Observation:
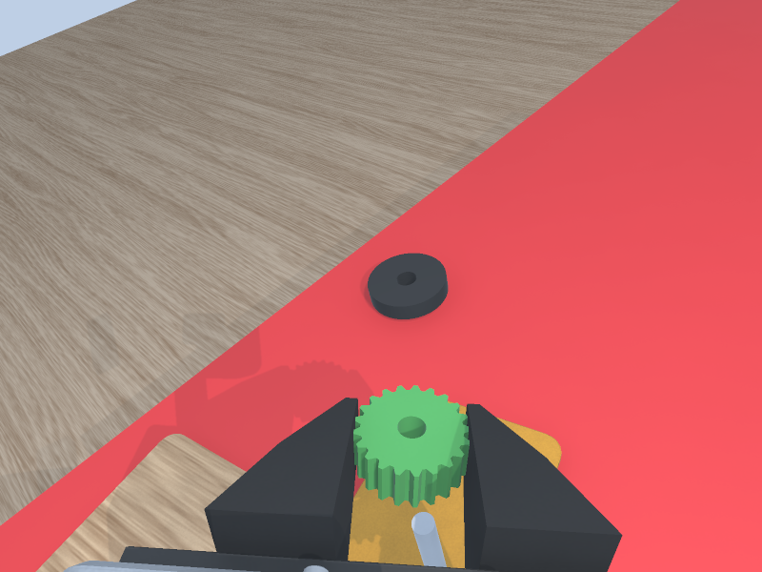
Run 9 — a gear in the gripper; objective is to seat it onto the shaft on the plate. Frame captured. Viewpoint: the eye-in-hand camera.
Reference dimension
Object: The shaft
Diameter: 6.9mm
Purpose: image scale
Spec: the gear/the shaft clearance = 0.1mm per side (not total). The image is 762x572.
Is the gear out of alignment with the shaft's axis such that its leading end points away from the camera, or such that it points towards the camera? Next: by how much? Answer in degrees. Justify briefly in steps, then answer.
Leading end at (410, 457)
10 mm back along its center line: (411, 431)
If it were straight, that would be at (404, 436)
The difference has a component of 2.7 px away from the camera
At about 3.42 px/mm, that's 2.7 / 3.42 = 0.8 mm
Its top leans asin(0.8 / 10) = 5° that way, so its leading end points towards the camera
Final answer: 5° towards
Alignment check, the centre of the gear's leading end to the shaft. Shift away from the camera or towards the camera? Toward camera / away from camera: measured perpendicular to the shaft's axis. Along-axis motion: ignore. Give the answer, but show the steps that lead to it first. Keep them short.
Leading end at (410, 457), shaft at (423, 523)
Gap along the axis ≈ 30.8 mm
Pushed straight on, it lands at (426, 514)
Its miss has a component of 7.6 px away from the camera
Scale that way ≈ 3.28 px/mm
Offset = 7.6 / 3.28 = 2.3 mm
Final answer: Towards
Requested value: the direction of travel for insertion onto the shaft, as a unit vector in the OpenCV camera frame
[0.19, 0.73, 0.66]
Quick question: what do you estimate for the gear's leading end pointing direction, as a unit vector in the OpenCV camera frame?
[0.00, 0.81, 0.58]
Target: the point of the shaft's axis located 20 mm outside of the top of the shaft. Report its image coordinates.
(413, 488)
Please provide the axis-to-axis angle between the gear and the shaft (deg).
12
